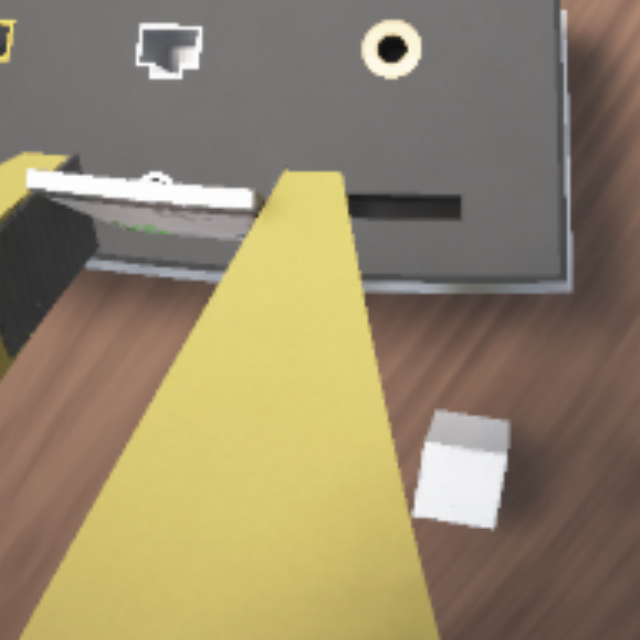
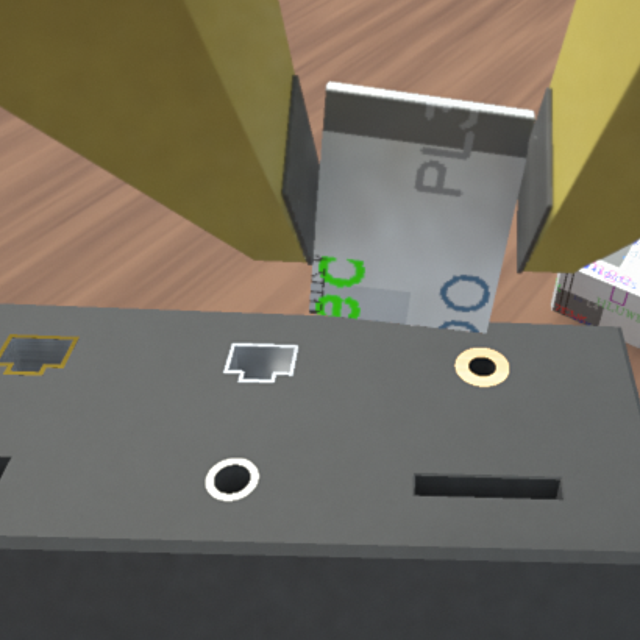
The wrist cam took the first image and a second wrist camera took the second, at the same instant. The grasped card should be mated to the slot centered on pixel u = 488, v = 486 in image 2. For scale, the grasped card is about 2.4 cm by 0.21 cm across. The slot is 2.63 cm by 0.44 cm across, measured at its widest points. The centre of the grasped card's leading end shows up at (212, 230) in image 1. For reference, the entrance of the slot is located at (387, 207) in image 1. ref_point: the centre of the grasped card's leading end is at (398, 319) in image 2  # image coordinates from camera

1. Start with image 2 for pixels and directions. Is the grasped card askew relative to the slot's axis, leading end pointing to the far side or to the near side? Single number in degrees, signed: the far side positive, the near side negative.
-4
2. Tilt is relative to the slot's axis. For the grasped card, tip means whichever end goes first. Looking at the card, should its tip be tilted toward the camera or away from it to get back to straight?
away
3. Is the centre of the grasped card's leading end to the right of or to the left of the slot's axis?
left
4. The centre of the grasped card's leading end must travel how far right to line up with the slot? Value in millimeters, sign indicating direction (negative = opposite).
16.0
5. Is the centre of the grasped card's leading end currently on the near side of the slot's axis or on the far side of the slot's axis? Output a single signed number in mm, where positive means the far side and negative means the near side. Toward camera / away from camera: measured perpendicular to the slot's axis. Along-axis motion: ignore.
-8.6
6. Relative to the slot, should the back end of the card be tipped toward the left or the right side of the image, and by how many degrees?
Toward the left side, 5 degrees
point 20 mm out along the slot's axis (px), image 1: (369, 197)
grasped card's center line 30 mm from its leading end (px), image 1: (140, 193)
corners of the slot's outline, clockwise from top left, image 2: (415, 474), (560, 478), (563, 498), (414, 494)
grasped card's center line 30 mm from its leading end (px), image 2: (429, 115)
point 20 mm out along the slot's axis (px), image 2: (499, 409)
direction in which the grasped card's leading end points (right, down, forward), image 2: [-0.16, 0.82, 0.55]
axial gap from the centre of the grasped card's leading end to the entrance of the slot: 45.4 mm
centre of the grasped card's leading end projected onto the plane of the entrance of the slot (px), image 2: (393, 519)
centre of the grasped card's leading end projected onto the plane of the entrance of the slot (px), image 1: (296, 243)
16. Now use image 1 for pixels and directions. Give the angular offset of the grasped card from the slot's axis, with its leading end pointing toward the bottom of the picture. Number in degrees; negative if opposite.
4
